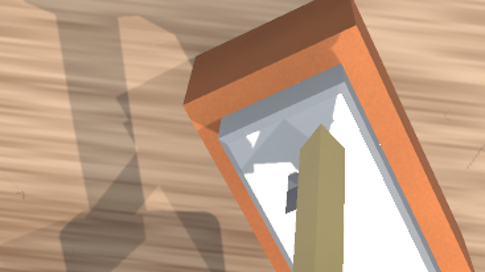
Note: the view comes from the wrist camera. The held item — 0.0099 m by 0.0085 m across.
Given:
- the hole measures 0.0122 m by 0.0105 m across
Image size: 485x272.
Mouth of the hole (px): (302, 192)
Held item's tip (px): (322, 140)
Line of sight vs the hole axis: 26 deg
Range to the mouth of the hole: 22.5 cm
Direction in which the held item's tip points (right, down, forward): [0.07, -0.78, 0.62]
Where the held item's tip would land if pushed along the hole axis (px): (320, 122)
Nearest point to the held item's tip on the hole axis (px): (303, 213)
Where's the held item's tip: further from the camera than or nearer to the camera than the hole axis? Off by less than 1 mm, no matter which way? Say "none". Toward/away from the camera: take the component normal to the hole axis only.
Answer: Nearer
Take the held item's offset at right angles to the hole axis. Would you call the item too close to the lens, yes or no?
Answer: Yes
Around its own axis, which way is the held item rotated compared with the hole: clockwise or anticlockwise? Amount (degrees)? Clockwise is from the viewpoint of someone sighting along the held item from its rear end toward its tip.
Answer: 22 deg clockwise
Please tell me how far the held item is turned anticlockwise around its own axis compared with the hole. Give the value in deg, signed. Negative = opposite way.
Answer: -22
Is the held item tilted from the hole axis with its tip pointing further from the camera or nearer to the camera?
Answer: Nearer
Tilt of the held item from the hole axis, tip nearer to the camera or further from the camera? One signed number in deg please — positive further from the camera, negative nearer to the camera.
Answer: -27
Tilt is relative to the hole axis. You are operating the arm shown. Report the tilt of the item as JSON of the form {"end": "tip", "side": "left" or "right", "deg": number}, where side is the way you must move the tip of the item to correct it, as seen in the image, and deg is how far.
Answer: {"end": "tip", "side": "left", "deg": 5}
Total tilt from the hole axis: 27 deg
